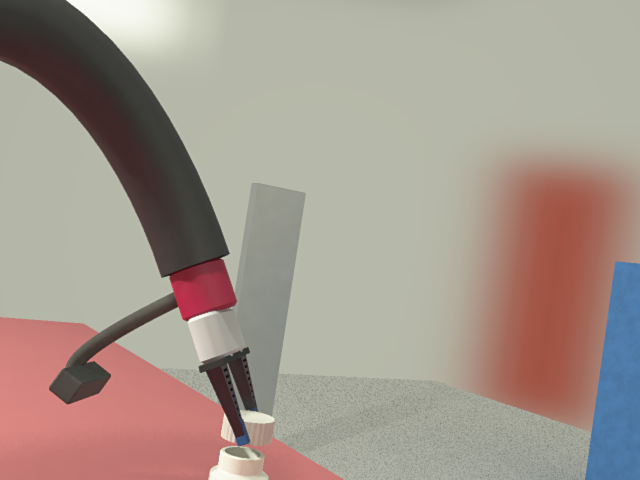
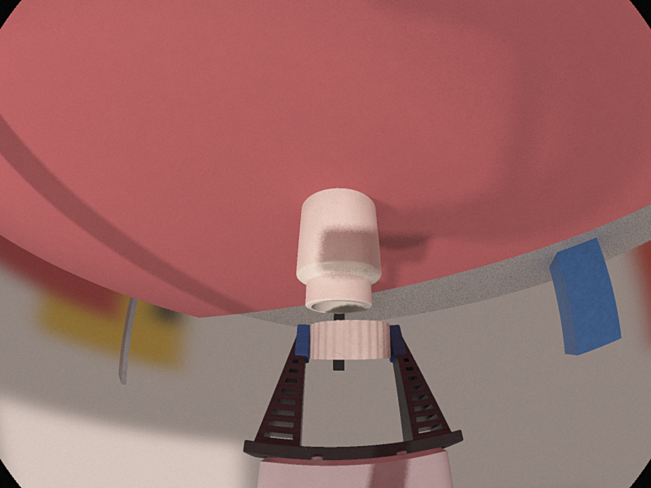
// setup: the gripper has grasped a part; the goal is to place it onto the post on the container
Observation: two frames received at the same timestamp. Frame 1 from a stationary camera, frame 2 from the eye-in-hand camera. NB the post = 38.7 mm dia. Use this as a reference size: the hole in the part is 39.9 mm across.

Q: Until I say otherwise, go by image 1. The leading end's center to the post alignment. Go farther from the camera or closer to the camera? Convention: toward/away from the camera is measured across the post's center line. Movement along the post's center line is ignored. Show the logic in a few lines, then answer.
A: Image 1: leading end at (246, 438), post at (242, 452)
Image 2: leading end at (350, 326), post at (338, 307)
Let g be the gap along the axis, d the offset away from image 1's camera, and s the offset to the right in image 1
s ≈ 1.3 mm
In image 1 it looks 12.3 mm out along the axis: 0.96 g + 0.27 d = 12.3
In image 2 it looks 6.6 mm across the axis (right is positive): 0.99 d + 0.12 s = 6.6
Solving: g = 11.0 mm, d = 6.5 mm
=> Closer
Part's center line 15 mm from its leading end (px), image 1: (249, 421)
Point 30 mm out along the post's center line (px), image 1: (248, 418)
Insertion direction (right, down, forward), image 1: [-0.15, 0.99, -0.03]
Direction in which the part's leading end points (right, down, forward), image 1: [-0.15, 0.99, -0.03]
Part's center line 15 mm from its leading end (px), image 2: (350, 352)
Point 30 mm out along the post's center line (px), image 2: (338, 359)
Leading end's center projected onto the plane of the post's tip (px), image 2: (349, 307)
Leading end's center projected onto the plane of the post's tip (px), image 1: (244, 450)
